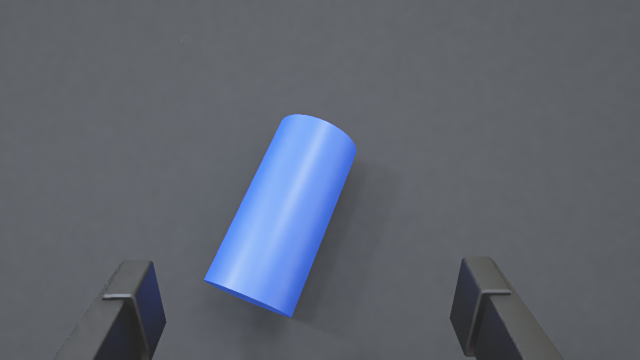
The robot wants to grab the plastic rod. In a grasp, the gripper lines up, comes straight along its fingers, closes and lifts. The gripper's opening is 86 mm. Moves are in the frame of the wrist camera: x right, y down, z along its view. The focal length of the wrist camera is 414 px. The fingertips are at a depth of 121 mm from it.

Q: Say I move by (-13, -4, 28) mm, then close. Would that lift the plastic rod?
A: No

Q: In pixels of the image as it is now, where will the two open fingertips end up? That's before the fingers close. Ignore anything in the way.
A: (153, 259) and (393, 256)

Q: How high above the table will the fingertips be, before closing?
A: 46 mm
